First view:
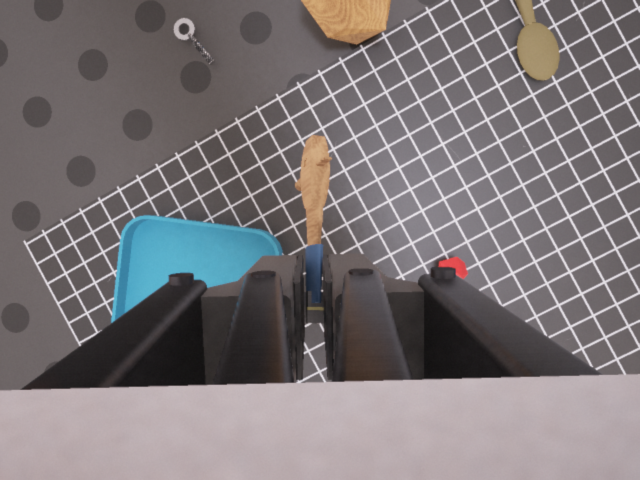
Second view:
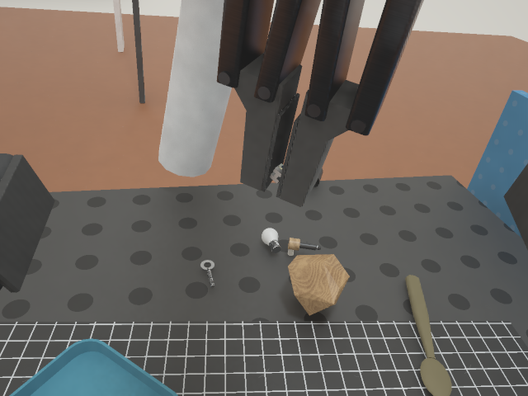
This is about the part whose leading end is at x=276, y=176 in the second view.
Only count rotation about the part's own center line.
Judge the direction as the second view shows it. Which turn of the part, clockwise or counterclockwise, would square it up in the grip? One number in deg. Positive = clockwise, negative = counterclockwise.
-19
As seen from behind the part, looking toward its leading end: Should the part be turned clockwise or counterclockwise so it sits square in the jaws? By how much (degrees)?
Clockwise, 19°
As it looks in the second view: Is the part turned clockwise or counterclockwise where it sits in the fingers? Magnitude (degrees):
Clockwise, 19°
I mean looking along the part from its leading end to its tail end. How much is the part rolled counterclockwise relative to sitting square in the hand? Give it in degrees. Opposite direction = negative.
-19
